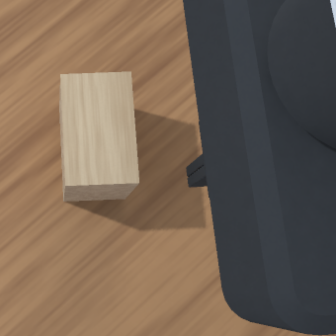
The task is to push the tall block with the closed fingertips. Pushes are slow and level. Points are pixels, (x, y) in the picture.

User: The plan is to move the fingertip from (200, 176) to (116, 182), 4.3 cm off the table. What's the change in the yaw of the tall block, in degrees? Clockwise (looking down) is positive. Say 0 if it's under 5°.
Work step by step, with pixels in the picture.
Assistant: In the picture, it goes mostly left.
The center of mass is at (95, 140). Projected to the push's height, it's at (96, 136).
The push's line passes below the center of mass.
Pushing left, below the center of mass, turns it clockwise.
Answer: 20
